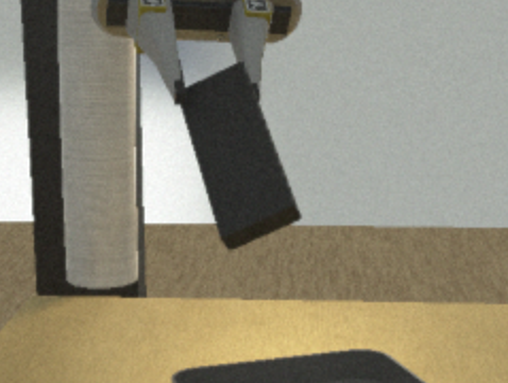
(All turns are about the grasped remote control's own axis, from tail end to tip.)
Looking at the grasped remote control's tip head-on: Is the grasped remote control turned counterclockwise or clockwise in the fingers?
counterclockwise
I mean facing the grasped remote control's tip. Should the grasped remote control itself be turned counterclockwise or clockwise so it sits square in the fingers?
clockwise
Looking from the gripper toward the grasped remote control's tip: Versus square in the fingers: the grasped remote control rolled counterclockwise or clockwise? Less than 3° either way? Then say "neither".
clockwise
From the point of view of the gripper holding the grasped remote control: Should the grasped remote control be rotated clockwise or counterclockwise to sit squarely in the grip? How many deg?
counterclockwise, 31°
